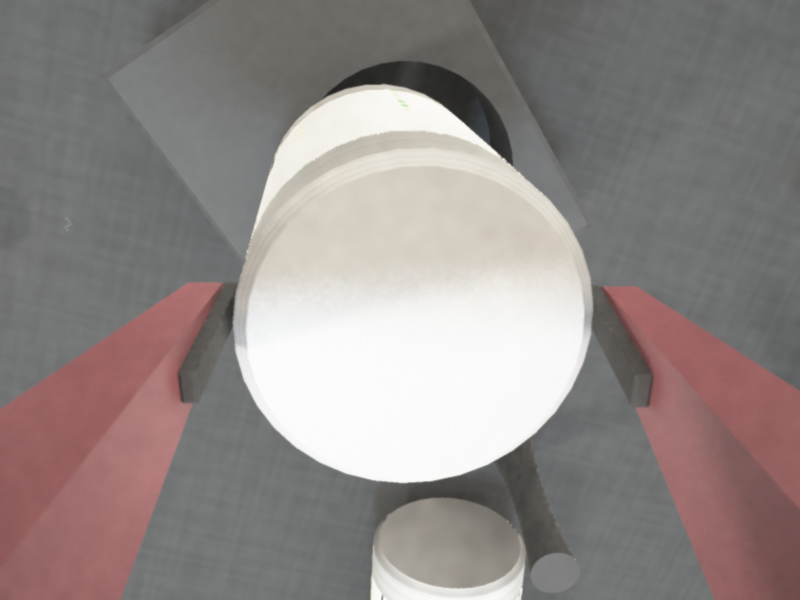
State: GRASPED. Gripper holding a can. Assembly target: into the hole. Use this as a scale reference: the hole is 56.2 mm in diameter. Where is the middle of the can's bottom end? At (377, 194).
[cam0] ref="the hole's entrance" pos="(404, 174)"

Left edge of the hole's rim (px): (294, 176)
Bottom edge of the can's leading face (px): (378, 287)
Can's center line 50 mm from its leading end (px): (395, 257)
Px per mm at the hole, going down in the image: 3.9

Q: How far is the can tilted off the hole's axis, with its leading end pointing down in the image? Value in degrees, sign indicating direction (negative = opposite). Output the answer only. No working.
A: 0

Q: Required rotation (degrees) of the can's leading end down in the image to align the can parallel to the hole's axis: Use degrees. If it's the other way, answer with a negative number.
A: 0

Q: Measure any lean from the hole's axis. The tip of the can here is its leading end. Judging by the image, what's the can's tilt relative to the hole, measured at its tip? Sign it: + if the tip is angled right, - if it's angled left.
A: -2°

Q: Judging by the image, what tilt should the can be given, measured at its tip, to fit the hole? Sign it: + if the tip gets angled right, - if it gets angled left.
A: 2°

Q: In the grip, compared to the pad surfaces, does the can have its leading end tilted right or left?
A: Left

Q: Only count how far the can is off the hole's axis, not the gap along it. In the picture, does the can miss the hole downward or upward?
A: It misses downward in the picture.

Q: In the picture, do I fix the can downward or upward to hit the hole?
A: Fix it upward in the picture.
